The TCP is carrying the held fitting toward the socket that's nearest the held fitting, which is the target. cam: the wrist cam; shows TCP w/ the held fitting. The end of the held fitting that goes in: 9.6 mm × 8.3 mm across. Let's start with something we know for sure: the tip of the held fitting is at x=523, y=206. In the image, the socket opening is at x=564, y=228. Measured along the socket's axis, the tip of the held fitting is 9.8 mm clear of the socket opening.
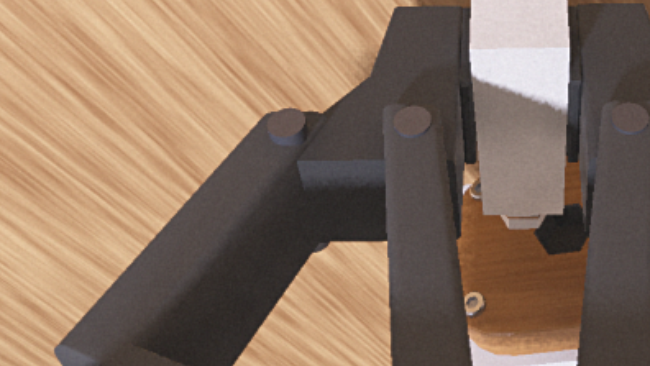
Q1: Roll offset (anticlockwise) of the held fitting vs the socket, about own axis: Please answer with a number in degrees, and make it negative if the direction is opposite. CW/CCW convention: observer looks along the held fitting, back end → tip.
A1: +1
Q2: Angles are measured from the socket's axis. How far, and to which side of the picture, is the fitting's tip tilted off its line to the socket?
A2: 12° to the left
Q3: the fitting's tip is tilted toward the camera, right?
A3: no
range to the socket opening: 16.9 cm
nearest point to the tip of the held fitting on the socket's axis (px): x=550, y=195
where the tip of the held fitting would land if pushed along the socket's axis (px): x=538, y=239
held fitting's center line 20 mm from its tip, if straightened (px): x=488, y=130
